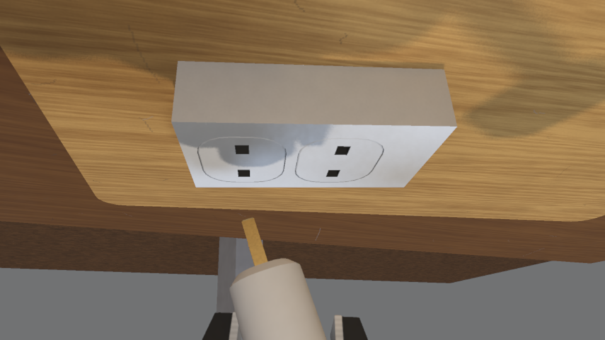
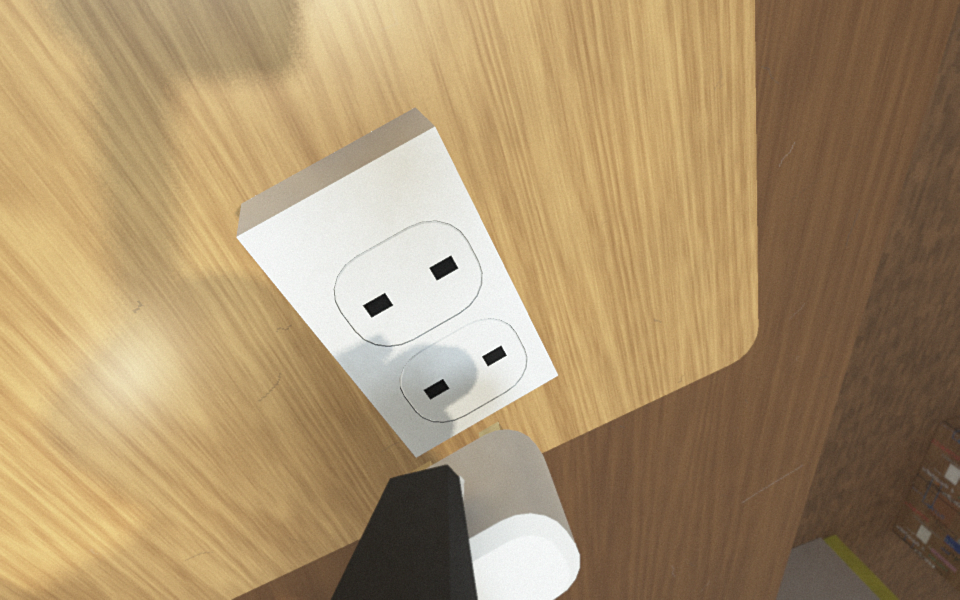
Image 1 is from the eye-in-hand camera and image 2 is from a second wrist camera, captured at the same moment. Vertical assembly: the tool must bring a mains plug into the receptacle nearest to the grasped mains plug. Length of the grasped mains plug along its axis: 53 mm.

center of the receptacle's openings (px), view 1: (243, 162)
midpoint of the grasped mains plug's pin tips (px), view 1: (250, 233)
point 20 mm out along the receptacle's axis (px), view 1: (242, 209)
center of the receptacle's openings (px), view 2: (465, 372)
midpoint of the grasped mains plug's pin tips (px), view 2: (457, 451)
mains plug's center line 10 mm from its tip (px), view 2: (460, 471)
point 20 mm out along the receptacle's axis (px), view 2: (483, 411)
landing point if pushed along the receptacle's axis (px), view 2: (431, 382)
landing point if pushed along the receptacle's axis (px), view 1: (251, 150)
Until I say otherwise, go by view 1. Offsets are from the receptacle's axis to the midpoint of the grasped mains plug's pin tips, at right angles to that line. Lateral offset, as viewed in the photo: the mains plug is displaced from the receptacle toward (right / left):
Right
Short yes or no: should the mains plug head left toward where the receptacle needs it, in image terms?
Yes
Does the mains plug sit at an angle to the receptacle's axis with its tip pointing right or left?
left
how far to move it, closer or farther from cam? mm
farther, 11.0 mm
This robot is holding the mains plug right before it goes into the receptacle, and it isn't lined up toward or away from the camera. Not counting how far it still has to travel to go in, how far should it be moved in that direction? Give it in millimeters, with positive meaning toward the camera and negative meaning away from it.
-11.0 mm
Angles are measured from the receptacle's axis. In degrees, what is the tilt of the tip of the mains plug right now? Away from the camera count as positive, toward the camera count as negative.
+5.6°
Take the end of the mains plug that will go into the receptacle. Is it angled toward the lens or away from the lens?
Away from the lens
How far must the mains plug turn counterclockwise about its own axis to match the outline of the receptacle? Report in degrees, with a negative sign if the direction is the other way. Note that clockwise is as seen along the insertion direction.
-3.2
